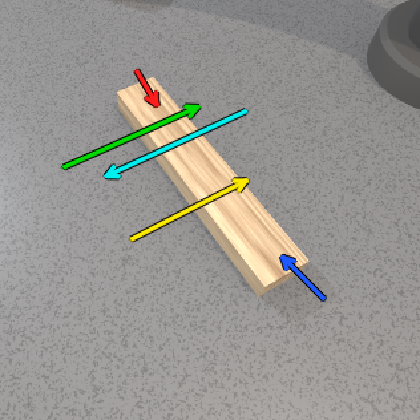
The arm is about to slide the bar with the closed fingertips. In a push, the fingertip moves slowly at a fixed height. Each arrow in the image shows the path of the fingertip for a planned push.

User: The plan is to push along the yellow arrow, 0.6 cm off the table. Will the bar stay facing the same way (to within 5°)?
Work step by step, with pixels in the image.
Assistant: The push goes from (131, 239) to (246, 180).
In the image, it goes mostly right.
The center of mass is at (199, 173).
The push's line passes below the center of mass.
Pushing right, below the center of mass, turns it counterclockwise.
Answer: No.
